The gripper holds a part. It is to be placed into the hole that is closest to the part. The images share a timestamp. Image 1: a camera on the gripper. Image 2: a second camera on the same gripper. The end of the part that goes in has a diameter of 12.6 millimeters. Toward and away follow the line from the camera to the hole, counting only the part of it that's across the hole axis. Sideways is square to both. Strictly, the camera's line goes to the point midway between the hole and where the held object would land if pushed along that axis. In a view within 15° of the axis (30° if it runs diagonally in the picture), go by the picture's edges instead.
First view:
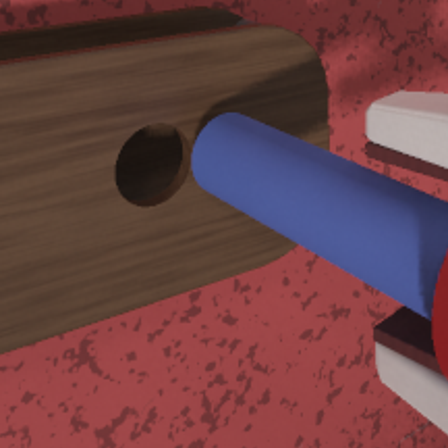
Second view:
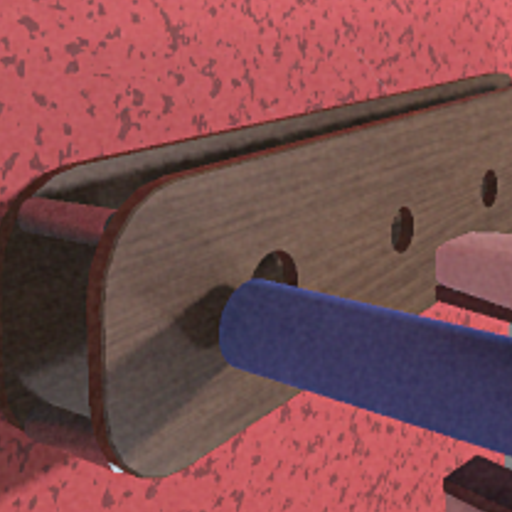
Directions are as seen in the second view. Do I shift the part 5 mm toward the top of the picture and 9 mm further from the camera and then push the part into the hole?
No. Tilt the part's back end 5° further from the camera, pivoting on its tip. Then make that move, and push it straight in.
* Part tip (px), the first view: (225, 152)
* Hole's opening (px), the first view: (154, 164)
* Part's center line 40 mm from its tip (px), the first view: (410, 244)
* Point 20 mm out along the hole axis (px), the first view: (215, 208)
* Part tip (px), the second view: (250, 323)
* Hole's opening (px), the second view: (273, 291)
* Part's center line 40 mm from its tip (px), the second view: (492, 389)
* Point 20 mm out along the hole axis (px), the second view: (381, 313)
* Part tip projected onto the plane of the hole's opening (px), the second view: (229, 318)
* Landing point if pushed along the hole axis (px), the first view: (213, 145)
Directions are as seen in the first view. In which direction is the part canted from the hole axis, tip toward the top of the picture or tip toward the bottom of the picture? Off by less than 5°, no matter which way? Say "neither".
neither
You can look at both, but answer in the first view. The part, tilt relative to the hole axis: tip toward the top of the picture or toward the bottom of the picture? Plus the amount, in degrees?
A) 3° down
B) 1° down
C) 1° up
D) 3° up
A
